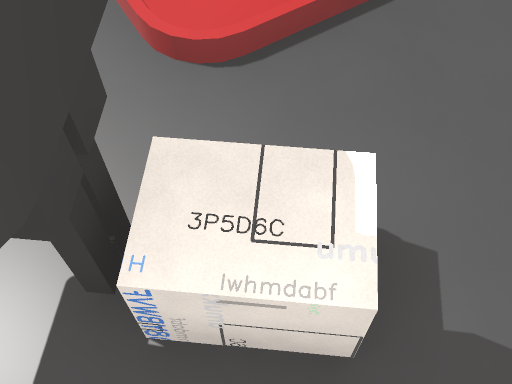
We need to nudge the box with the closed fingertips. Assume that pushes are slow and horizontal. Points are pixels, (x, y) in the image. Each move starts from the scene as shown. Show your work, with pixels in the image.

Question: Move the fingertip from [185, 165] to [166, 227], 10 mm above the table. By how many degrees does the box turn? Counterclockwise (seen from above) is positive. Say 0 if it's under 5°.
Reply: Center of mass: [255, 250]
Looking along the push, its line passes 38 mm right of the center of mass.
Pushing on the right turns it counterclockwise.
Answer: 26

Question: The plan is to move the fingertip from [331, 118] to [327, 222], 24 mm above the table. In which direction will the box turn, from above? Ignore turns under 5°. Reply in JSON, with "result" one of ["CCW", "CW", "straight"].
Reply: Center of mass: [255, 250]
Looking along the push, its line passes 25 mm left of the center of mass.
Pushing on the left turns it clockwise.
Answer: {"result": "CW"}

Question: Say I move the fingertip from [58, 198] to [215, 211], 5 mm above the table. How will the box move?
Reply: Center of mass: [255, 250]
Looking along the push, its line passes 26 mm left of the center of mass.
Pushing on the left turns it clockwise.
Answer: It slides, and turns clockwise by about 10° (seen from above).

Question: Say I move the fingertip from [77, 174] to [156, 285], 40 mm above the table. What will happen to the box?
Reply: Center of mass: [255, 250]
Looking along the push, its line passes 37 mm right of the center of mass.
Pushing on the right turns it counterclockwise.
Answer: It slides, and turns counterclockwise by about 15° (seen from above).

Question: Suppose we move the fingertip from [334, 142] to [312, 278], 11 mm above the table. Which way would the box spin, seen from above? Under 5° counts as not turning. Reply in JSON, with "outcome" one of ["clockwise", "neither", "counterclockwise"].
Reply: Center of mass: [255, 250]
Looking along the push, its line passes 22 mm left of the center of mass.
Pushing on the left turns it clockwise.
Answer: {"outcome": "clockwise"}
